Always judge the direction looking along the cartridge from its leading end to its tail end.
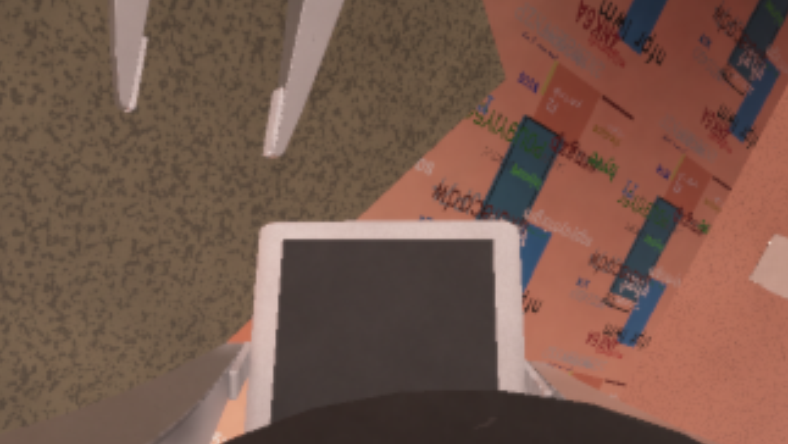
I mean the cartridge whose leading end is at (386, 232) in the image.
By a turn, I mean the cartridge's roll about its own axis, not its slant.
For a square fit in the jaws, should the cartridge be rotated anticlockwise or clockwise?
anticlockwise
